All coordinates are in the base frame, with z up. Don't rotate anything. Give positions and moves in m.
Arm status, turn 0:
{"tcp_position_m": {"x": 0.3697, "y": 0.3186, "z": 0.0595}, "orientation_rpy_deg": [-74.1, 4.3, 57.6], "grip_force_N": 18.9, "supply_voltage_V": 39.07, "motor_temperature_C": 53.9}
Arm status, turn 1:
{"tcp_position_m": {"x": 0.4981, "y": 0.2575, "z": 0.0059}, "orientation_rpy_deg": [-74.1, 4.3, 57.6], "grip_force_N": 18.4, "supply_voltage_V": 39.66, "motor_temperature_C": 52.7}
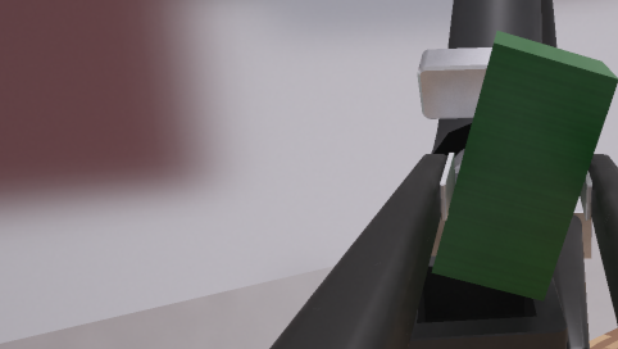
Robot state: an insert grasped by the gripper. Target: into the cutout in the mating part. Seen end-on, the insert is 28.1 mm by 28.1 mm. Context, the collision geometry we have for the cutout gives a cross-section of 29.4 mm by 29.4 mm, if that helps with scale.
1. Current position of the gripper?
{"x": 0.4981, "y": 0.2575, "z": 0.0059}

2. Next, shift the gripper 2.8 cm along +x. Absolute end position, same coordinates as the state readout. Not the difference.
{"x": 0.5261, "y": 0.2575, "z": 0.0059}
